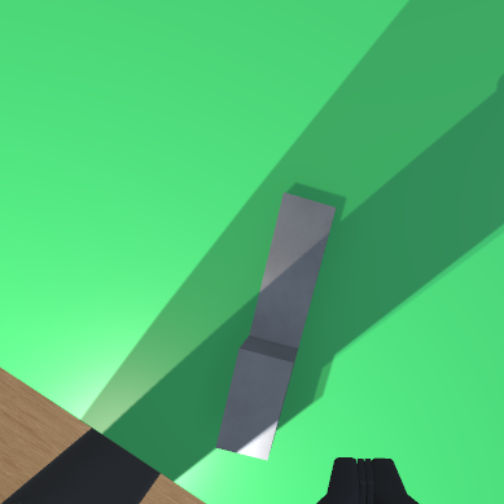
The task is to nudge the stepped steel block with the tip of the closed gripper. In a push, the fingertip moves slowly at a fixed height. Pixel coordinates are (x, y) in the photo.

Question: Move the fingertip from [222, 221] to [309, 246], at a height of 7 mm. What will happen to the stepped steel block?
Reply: It slides, and turns clockwise by about 20° (seen from above).

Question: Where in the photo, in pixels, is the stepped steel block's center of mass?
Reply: [267, 362]

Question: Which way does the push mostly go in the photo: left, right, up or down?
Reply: right
